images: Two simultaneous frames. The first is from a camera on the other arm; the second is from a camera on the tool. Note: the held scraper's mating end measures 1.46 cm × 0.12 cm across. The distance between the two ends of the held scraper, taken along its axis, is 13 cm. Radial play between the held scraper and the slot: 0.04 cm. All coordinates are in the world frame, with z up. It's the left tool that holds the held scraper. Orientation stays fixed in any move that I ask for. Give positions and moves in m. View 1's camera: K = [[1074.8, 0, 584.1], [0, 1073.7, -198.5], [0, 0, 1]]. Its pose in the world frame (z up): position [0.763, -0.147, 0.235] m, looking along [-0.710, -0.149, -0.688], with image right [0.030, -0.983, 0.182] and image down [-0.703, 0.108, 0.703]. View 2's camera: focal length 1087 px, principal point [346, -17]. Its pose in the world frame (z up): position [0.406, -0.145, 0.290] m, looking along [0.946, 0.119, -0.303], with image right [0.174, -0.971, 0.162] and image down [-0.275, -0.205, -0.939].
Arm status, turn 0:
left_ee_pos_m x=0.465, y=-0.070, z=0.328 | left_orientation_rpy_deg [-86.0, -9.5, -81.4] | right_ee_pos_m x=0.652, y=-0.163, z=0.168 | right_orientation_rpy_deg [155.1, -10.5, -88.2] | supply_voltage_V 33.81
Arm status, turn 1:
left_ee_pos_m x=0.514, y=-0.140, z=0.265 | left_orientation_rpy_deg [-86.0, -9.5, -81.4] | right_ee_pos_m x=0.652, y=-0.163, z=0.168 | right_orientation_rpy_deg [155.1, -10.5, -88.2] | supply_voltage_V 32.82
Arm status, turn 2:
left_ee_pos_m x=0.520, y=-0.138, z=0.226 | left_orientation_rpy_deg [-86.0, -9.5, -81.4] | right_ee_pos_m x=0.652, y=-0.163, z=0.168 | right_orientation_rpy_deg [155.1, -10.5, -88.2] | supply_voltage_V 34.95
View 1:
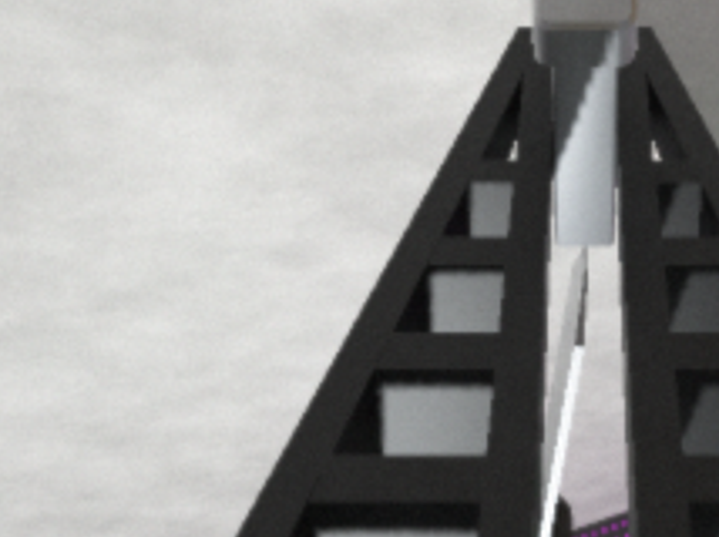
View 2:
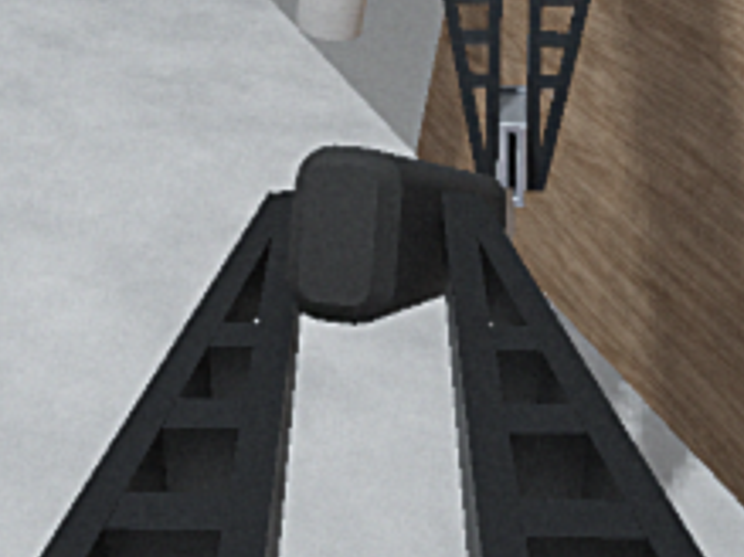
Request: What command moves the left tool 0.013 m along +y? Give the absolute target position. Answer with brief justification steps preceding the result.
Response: Now at x=0.520, y=-0.138, z=0.226
Move by x=0.000, y=0.013, z=0.000
x: 0.520 + 0.000 = 0.520
y: -0.138 + 0.013 = -0.125
z: 0.226 + 0.000 = 0.226
=> x=0.520, y=-0.125, z=0.226
